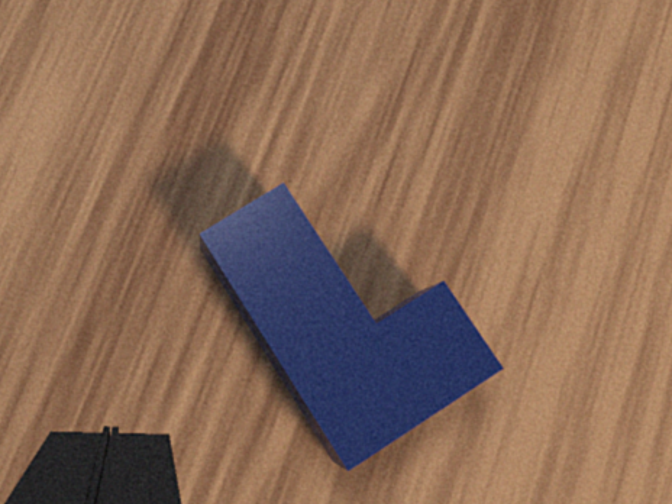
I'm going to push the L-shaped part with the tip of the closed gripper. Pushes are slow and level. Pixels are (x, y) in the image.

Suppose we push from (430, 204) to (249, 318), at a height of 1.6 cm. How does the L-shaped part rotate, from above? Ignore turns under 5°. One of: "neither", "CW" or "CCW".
CCW
